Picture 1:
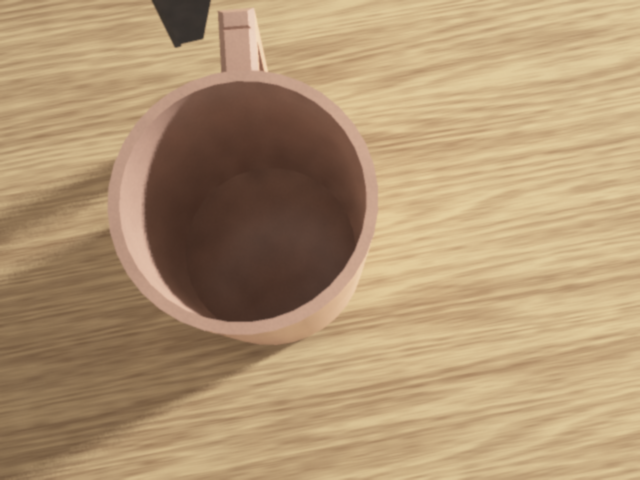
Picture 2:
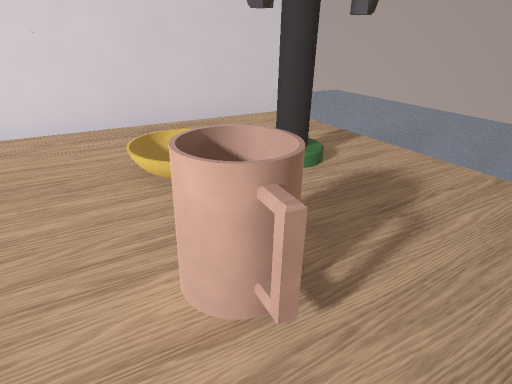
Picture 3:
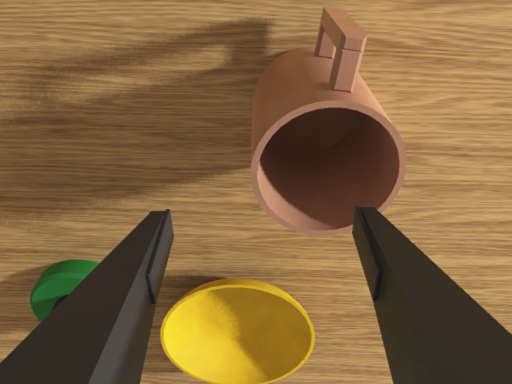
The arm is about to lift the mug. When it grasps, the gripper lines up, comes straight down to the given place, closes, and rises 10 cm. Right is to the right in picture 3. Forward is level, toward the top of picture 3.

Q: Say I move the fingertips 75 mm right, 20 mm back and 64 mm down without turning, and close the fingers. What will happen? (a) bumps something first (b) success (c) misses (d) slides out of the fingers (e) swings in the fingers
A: c

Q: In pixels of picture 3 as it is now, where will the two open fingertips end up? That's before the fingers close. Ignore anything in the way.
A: (345, 179) and (472, 177)

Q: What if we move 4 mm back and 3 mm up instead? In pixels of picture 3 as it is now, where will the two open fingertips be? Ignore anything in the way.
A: (172, 235) and (353, 232)
